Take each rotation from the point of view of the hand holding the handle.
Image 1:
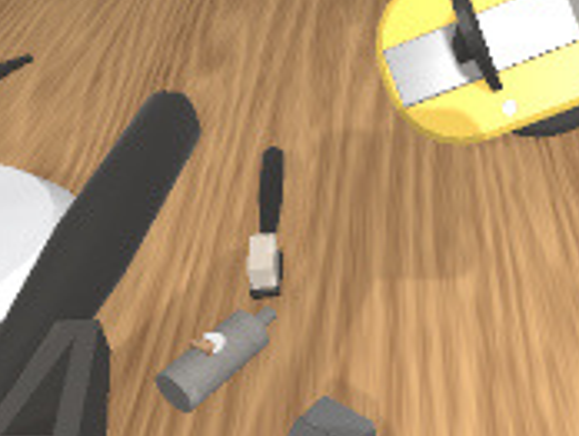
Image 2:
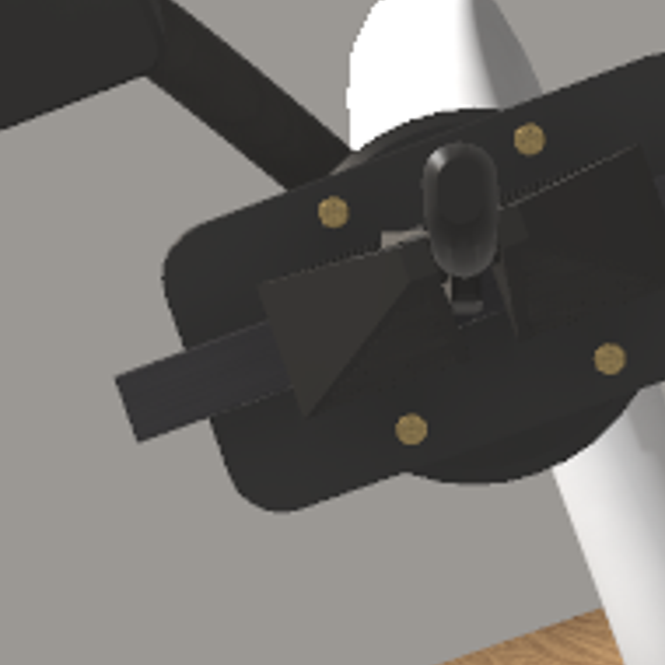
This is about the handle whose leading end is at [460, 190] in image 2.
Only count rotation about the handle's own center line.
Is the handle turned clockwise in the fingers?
No
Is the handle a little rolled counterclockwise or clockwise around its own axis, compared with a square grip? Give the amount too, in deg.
Counterclockwise, 17°
